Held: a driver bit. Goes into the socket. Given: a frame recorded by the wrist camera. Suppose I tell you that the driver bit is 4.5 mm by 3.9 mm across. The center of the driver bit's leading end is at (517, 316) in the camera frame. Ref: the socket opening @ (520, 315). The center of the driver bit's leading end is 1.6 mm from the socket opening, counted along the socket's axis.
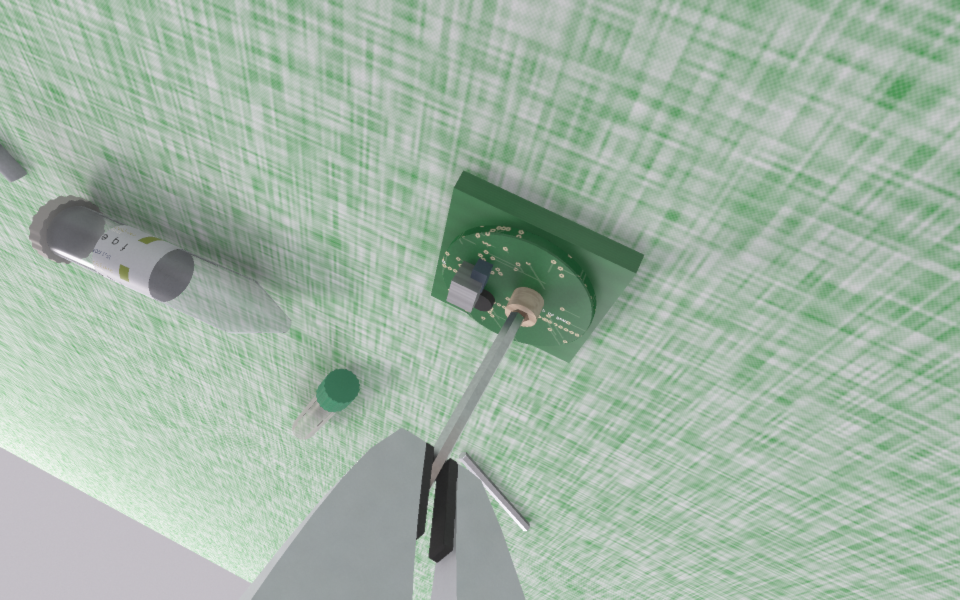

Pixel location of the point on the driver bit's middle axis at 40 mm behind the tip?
(446, 442)
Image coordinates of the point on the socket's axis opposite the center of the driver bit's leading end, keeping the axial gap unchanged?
(518, 320)
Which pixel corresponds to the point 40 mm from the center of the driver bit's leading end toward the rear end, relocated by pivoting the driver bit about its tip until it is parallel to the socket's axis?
(454, 445)
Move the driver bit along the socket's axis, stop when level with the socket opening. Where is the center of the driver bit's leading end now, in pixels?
(519, 311)
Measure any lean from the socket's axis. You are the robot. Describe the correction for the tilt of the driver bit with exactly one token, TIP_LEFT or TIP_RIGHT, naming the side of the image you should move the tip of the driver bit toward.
TIP_LEFT
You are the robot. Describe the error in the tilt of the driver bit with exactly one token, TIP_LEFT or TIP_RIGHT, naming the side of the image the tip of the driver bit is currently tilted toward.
TIP_RIGHT
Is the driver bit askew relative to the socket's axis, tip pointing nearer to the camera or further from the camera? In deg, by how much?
Nearer, 1°
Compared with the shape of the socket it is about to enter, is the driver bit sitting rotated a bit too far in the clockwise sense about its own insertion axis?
Yes
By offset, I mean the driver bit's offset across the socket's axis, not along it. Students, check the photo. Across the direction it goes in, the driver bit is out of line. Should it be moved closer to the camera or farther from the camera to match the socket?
Farther
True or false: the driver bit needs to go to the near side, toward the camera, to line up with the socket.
False
